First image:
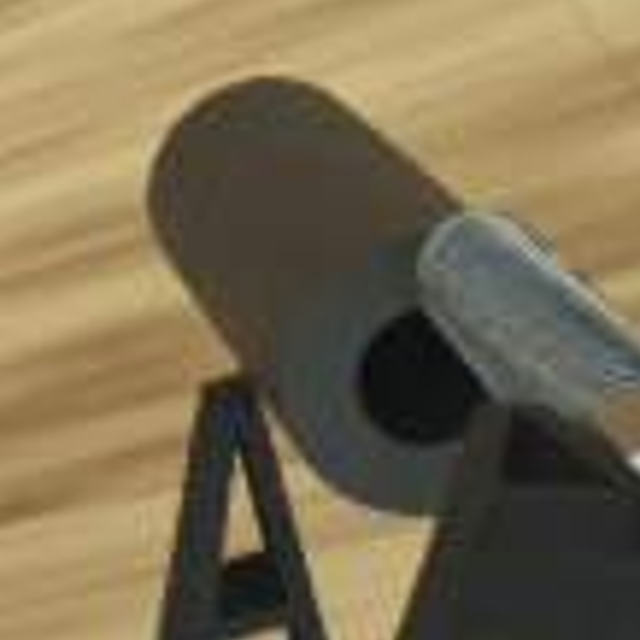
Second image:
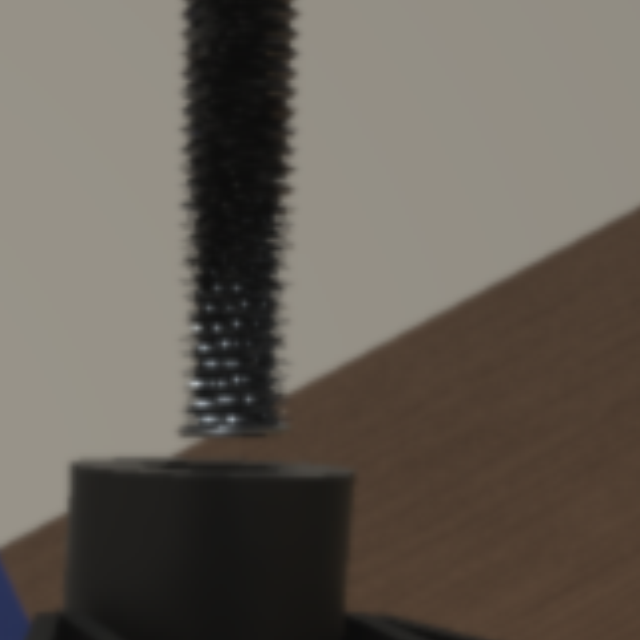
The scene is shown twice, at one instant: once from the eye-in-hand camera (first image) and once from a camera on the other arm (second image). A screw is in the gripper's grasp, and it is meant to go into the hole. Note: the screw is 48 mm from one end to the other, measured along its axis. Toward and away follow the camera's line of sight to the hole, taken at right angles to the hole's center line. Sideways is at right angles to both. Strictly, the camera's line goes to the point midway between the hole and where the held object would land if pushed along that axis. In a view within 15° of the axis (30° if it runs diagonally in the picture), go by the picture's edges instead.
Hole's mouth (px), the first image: [430, 376]
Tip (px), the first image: [480, 269]
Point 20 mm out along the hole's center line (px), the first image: [530, 488]
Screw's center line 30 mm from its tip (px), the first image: [627, 434]
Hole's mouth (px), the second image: [209, 466]
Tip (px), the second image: [233, 434]
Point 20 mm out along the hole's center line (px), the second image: [229, 170]
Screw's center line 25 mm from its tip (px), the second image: [238, 80]
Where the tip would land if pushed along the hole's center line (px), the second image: [231, 460]
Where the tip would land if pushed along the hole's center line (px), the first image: [471, 261]
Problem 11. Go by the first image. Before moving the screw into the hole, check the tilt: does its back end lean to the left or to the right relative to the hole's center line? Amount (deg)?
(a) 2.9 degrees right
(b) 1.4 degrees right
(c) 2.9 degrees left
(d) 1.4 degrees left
c
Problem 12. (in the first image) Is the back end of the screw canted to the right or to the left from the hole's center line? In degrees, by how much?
Left, 2.9 degrees
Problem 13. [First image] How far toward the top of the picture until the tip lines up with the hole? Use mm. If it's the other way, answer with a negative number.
-7.4
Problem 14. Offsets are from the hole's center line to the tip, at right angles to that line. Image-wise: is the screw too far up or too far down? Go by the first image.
Too far up
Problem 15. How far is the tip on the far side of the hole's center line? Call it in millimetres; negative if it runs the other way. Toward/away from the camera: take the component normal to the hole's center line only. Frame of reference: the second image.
7.5
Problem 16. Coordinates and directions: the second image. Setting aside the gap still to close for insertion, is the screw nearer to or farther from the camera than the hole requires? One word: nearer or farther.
farther
